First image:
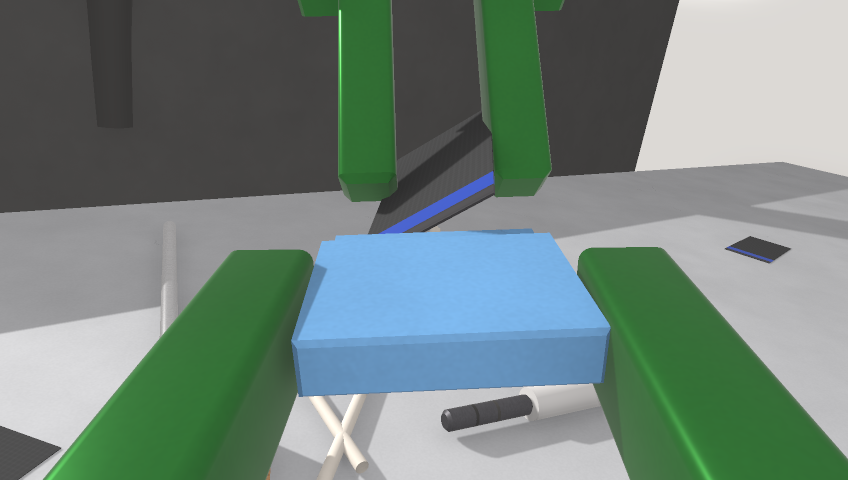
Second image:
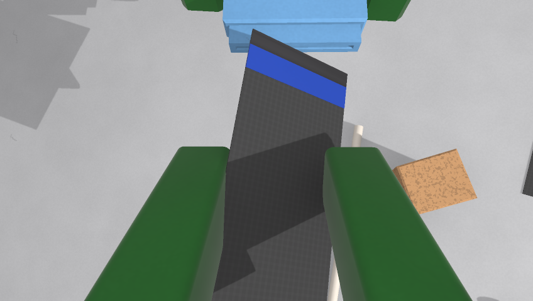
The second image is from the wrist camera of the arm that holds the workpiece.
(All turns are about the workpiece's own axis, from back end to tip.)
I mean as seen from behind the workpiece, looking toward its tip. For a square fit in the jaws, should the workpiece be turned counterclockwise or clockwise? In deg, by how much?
Counterclockwise, 31°
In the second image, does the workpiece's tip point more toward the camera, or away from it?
Away
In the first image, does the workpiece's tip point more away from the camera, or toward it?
Toward
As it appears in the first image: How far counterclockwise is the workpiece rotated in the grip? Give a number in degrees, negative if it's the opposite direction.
31
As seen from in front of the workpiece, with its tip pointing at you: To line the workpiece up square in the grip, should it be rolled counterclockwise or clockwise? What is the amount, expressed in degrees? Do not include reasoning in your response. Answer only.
Clockwise, 31°
